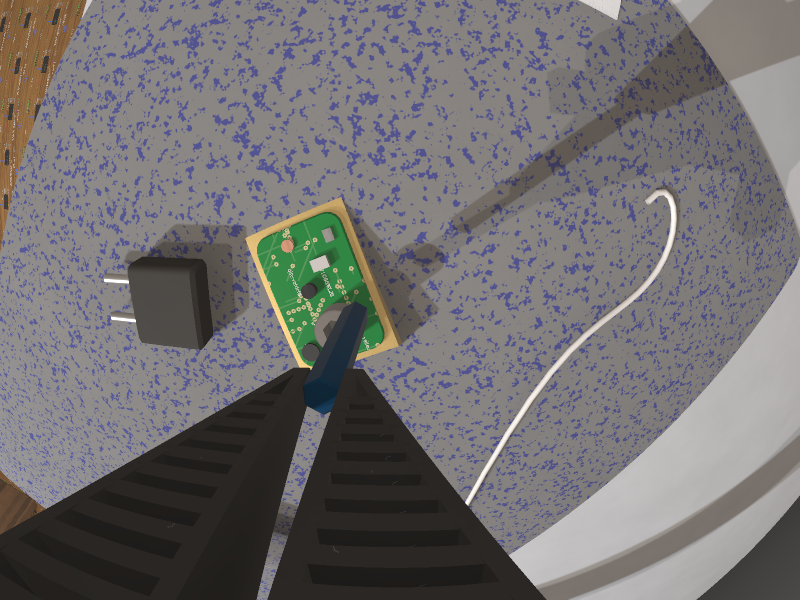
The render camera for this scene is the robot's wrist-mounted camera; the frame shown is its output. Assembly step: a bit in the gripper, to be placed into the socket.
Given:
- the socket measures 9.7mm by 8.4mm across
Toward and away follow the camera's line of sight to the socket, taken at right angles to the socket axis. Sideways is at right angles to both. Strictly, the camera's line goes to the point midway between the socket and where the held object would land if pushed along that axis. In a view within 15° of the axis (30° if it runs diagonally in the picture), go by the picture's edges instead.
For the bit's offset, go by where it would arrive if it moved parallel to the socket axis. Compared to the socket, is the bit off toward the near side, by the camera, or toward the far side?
Toward the near side, 12 mm.
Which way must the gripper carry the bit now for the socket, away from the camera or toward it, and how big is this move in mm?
Away from the camera, 12 mm.
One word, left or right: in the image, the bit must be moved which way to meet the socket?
left
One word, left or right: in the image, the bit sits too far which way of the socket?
right
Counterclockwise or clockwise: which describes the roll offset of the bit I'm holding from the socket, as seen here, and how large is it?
Clockwise, 21°.
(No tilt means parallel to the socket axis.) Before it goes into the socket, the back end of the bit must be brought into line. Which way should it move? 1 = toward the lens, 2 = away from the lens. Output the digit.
1
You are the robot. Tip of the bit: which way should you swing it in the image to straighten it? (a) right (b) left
a
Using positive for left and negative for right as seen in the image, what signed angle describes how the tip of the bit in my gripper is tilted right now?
2°
